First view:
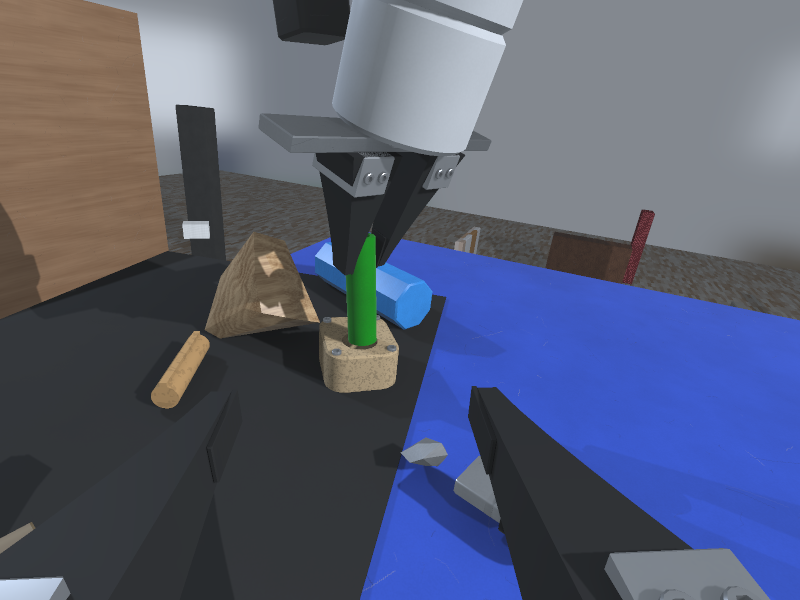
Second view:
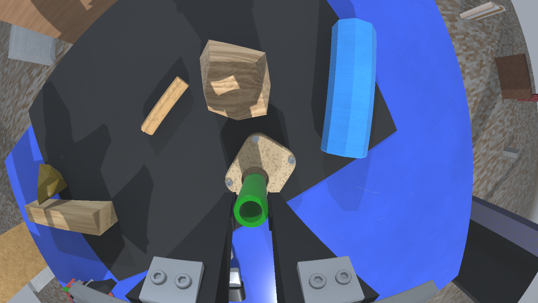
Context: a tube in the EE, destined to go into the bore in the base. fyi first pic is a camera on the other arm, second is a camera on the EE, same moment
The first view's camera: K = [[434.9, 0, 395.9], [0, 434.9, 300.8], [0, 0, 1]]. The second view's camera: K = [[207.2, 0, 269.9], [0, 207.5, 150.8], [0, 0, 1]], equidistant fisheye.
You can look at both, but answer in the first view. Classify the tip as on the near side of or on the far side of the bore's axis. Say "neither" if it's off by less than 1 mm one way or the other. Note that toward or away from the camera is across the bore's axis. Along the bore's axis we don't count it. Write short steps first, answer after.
The first view: tip at (362, 339), bore at (359, 340)
The second view: tip at (254, 183), bore at (255, 179)
Let g be the gap along the axis, d the offset away from the first view's camera, and s the offset to the right in the first view
s ≈ 1.4 mm
In the first view it looks 0.7 mm out along the axis: 0.87 g + 0.49 d = 0.7
In the second view it looks 2.6 mm out along the axis: 0.29 g - 0.7 d + 0.66 s = 2.6
Solving: g = 1.7 mm, d = -1.7 mm
=> near side
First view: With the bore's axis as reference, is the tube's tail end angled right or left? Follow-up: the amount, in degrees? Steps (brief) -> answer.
Tip at (362, 339)
50 mm back along its center line: (360, 254)
If it were straight, that would be at (367, 256)
The difference has a component of 7.5 px left
At about 1.9 px/mm, that's 7.5 / 1.9 = 3.9 mm
Its tail end leans asin(3.9 / 50) = 4° that way, so its tip points right
=> left, 4 deg
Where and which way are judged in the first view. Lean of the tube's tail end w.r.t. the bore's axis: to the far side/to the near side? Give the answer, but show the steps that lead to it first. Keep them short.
If it were straight, the tube would be seen about 61° from end-on
It's seen about 63° from end-on
Its tail end leans 63 - 61 = 2° to the far side, so its tip points to the near side
=> far side
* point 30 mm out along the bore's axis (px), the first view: (362, 292)
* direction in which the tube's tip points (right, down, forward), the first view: [-0.01, 0.93, 0.37]
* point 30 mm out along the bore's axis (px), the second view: (254, 193)
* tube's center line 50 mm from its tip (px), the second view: (251, 204)
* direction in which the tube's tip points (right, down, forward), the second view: [-0.04, -0.07, 1.00]
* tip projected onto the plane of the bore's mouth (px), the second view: (254, 182)
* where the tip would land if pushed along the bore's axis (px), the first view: (362, 341)
